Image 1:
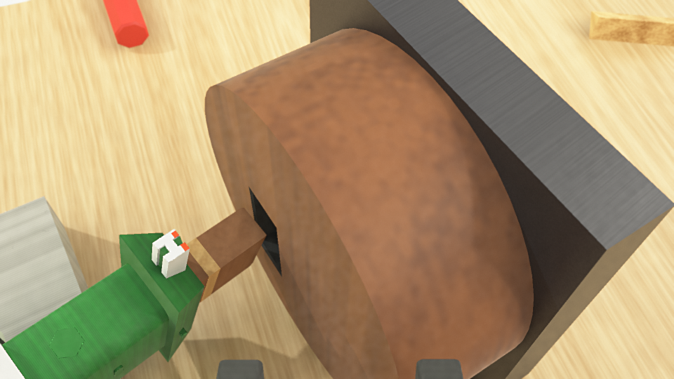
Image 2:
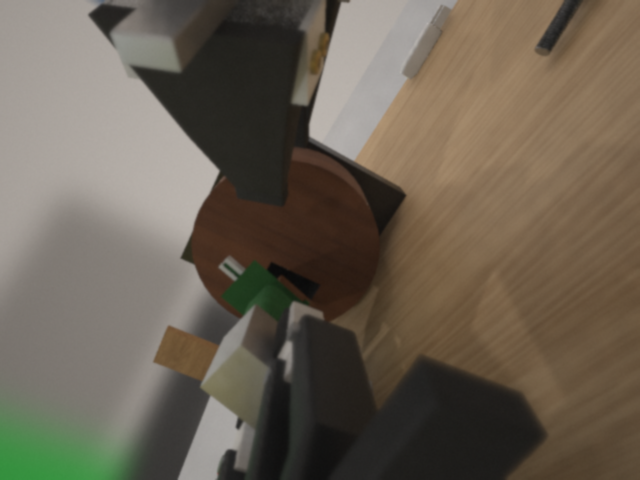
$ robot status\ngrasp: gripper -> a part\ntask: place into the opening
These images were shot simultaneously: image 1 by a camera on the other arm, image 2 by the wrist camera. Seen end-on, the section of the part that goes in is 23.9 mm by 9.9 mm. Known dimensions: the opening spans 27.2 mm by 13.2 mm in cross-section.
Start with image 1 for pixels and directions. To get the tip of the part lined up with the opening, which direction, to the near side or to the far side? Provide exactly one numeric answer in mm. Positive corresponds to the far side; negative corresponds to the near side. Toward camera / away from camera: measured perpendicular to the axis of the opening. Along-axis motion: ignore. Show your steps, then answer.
Image 1: tip at (248, 236), opening at (266, 234)
Image 2: tip at (292, 296), opening at (289, 284)
Let g be the gap along the axis, d the offset away from image 1's camera, and s the offset downward in image 1
s ≈ -1.7 mm
In image 1 it looks 4.5 mm out along the axis: 0.98 g + 0.19 d = 4.5
In image 2 it looks 1.9 mm across the axis (right is positive): 0.65 d + 0.76 s = 1.9
Solving: g = 3.6 mm, d = 4.9 mm
So: -4.9

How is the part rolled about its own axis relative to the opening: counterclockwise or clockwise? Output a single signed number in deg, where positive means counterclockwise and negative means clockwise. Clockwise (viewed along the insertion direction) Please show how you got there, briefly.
Across its tip, its midline runs from (238, 223) to (259, 249)
Matched to the opening, that would run from (237, 225) to (259, 247)
So it's rolled about 15° clockwise
So: -15

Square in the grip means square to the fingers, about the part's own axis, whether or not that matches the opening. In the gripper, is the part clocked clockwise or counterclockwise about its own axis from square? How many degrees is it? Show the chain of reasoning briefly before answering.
Across its tip, its midline runs from (238, 223) to (259, 249)
Square in the fingers, that would run from (237, 225) to (259, 247)
So it's rolled about 18° clockwise
So: 18 degrees clockwise

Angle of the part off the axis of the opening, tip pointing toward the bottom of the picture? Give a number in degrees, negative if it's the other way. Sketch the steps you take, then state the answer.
Tip at (248, 236)
50 mm back along its center line: (84, 351)
If it were straight, that would be at (72, 328)
The difference has a component of 25.3 px toward the bottom of the picture
At about 4.09 px/mm, that's 25.3 / 4.09 = 6.2 mm
Its rear end leans asin(6.2 / 50) = 7° that way, so its tip points toward the top of the picture
So: -7

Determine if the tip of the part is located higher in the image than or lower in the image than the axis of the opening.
Higher

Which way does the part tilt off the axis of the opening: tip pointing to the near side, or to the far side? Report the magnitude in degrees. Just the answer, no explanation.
10 degrees to the far side
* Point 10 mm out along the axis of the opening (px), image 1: (233, 251)
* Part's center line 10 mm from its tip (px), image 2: (291, 303)
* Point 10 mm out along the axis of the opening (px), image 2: (288, 294)
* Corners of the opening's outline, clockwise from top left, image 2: (271, 262), (319, 285), (307, 304), (260, 283)
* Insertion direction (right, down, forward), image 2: [-0.02, -0.40, 0.92]
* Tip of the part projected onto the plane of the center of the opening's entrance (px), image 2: (292, 292)
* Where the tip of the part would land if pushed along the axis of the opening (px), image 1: (260, 230)
